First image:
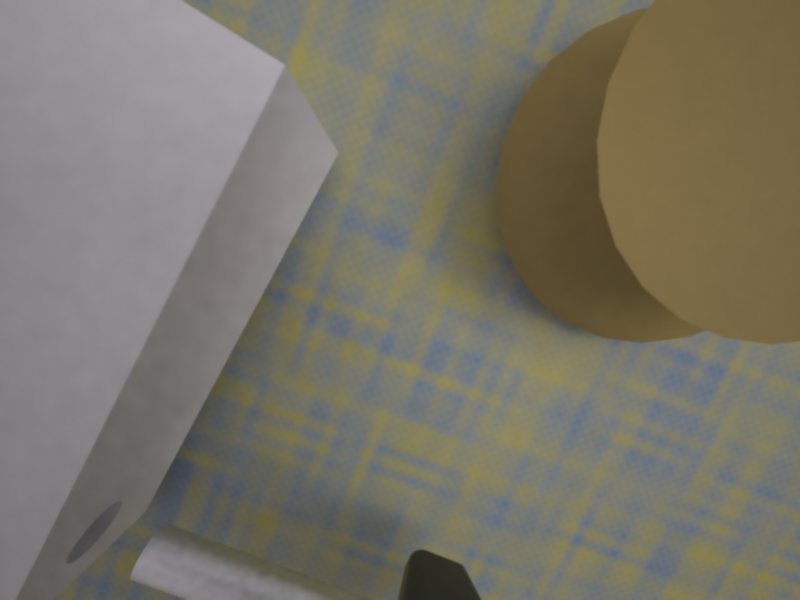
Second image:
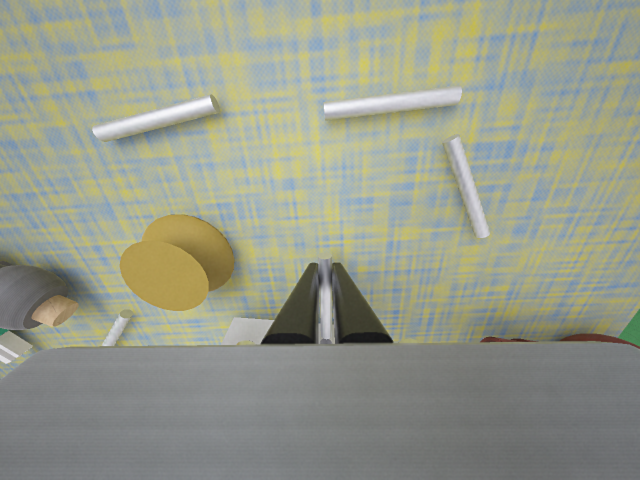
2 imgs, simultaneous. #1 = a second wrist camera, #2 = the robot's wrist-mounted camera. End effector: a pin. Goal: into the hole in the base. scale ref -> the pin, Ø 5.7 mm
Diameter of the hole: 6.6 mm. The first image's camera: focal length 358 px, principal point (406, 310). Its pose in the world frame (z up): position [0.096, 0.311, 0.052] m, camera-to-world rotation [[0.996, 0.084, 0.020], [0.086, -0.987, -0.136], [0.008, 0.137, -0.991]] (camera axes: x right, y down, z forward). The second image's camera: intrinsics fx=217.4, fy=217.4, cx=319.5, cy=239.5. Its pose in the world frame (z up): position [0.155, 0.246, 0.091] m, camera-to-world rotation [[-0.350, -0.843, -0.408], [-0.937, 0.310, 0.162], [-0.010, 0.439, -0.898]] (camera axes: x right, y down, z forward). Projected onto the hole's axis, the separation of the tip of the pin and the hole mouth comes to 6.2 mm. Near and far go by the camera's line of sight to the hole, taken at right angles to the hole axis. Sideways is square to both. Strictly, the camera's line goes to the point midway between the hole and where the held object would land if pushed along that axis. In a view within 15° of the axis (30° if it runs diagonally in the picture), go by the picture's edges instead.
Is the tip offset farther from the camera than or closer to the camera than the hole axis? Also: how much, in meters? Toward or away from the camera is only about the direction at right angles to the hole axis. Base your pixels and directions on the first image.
0.0000 m

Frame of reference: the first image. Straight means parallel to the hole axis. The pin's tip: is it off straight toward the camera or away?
Away, by 4.9°.

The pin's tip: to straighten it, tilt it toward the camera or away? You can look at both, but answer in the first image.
Toward, by 4.9°.

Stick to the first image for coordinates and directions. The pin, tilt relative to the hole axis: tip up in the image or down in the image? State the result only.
down
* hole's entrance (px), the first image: (96, 530)
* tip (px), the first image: (150, 550)
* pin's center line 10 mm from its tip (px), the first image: (233, 580)
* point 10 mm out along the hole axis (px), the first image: (177, 570)
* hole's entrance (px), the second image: (325, 343)
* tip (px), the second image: (326, 334)
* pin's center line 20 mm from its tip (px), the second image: (325, 303)
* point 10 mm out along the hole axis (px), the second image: (328, 329)
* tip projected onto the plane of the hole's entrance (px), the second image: (325, 342)
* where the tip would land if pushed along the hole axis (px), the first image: (100, 525)
